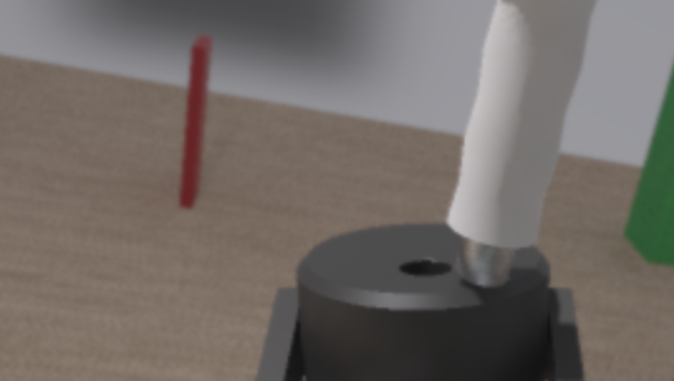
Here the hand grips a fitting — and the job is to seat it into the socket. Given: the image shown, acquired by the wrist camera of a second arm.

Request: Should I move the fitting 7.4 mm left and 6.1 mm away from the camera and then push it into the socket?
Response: Not yet. Tilt the fitting's rear end 12° left and 4° away from the camera, pivoting on its leading end. Then make that move, and guide it straight in.
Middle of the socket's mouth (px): (425, 267)
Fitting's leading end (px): (481, 275)
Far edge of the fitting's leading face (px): (480, 265)
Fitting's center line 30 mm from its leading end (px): (536, 43)
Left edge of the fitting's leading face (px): (454, 270)
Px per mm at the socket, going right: 7.3
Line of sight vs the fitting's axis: 68°
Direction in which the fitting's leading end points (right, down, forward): [-0.21, 0.87, 0.45]
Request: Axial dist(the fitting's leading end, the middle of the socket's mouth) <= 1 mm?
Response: Yes
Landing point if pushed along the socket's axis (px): (481, 281)
